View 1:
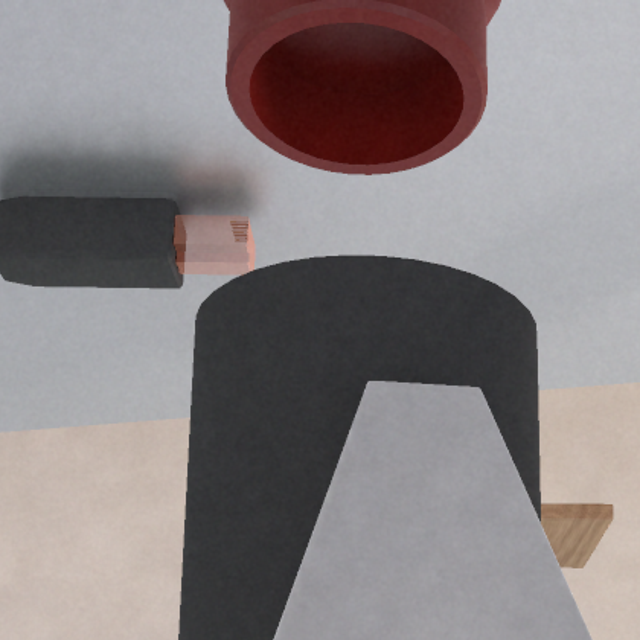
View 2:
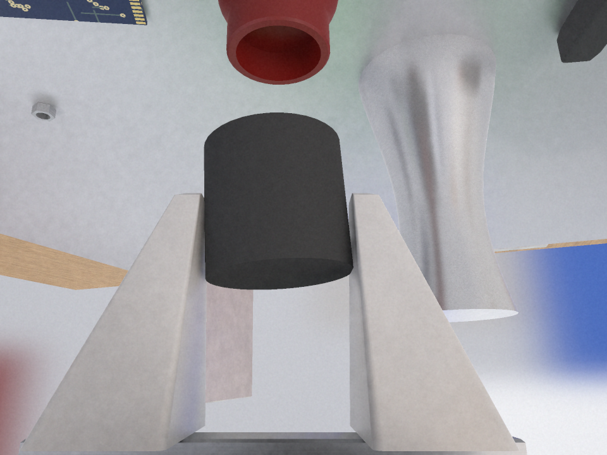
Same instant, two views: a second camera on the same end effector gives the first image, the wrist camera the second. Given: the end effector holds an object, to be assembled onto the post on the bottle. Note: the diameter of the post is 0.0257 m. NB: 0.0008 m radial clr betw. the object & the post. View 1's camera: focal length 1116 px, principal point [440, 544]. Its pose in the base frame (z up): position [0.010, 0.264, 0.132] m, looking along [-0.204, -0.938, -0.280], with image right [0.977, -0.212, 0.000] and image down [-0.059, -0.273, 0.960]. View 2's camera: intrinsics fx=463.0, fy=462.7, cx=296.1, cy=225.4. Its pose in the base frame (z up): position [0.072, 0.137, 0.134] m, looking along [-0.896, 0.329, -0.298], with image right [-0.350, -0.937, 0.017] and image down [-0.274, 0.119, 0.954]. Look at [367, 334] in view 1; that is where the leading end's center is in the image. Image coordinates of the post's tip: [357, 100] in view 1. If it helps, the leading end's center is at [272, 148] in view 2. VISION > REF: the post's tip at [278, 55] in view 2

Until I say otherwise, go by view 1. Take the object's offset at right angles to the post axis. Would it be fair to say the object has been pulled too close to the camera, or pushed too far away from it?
pulled

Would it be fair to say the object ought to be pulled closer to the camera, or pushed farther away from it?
pushed

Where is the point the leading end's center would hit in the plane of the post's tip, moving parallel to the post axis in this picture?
[372, 91]

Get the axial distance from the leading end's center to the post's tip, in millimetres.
26.1 mm

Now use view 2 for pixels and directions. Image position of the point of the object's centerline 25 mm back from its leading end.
[278, 253]

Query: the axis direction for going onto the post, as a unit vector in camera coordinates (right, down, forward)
[-0.02, -0.95, 0.30]

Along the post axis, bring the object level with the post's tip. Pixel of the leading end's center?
[272, 52]

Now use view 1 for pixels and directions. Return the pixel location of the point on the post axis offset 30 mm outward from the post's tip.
[350, 379]

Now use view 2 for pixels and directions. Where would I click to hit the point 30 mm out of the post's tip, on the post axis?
[279, 166]

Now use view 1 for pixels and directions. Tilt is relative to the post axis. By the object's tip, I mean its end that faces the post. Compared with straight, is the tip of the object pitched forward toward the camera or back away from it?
The tip is pitched forward toward the camera.

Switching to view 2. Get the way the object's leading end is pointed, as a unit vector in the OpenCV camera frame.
[-0.07, -0.95, 0.30]

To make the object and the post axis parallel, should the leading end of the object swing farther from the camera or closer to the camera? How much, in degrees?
closer, 0.6°
